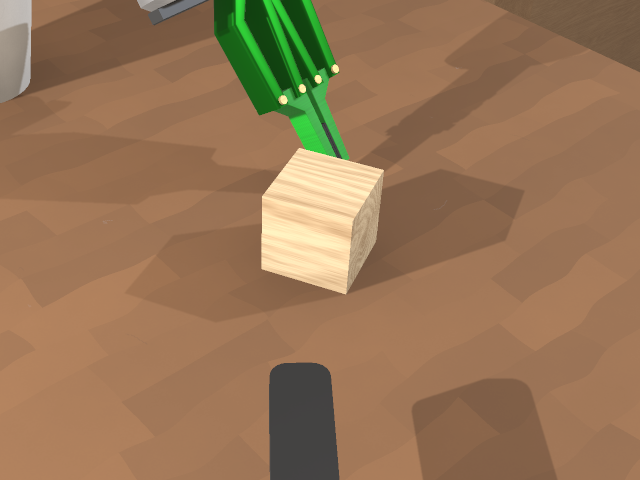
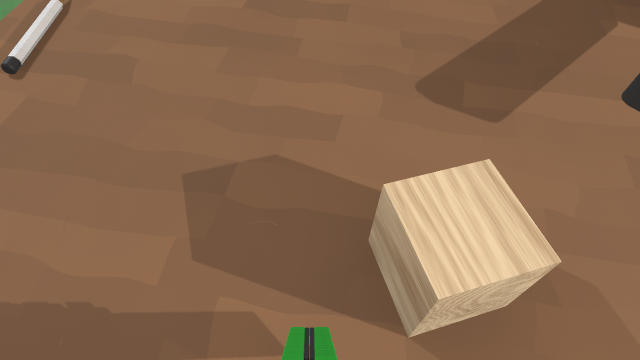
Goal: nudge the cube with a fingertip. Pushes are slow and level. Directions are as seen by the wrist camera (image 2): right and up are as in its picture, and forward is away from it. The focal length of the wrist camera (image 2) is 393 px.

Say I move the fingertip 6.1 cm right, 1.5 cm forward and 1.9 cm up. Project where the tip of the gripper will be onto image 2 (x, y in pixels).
(466, 281)

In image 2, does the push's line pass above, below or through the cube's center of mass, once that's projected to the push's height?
Below it

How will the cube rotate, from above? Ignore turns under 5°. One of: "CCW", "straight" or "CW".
CCW

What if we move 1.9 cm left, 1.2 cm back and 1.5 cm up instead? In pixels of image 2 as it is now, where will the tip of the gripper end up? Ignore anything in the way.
(250, 313)
